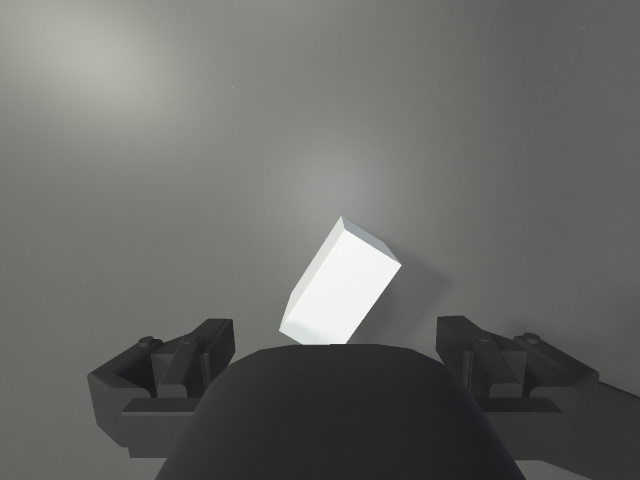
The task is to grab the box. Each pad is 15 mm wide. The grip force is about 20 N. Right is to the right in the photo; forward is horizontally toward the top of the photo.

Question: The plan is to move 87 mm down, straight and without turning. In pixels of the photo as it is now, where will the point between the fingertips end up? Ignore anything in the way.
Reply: [332, 270]

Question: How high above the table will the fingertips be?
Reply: -11 mm

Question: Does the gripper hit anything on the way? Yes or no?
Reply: Yes
